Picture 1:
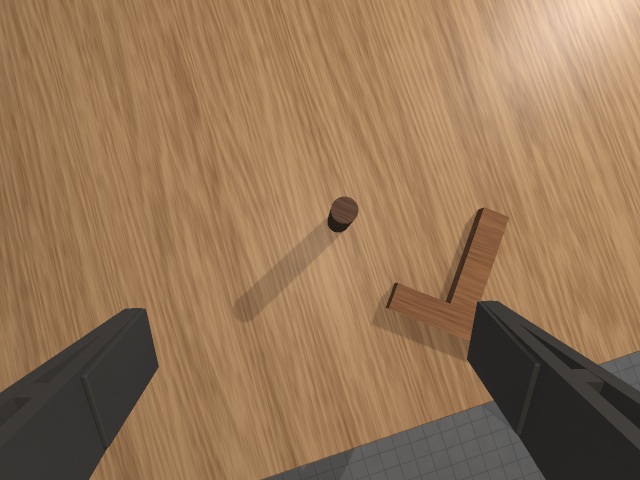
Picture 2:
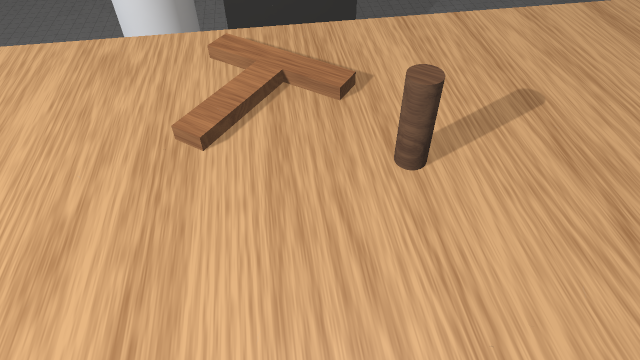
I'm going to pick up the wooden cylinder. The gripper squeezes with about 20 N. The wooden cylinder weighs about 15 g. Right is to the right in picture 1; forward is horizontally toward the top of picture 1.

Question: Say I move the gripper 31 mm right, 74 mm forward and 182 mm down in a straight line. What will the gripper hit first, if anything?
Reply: Nothing
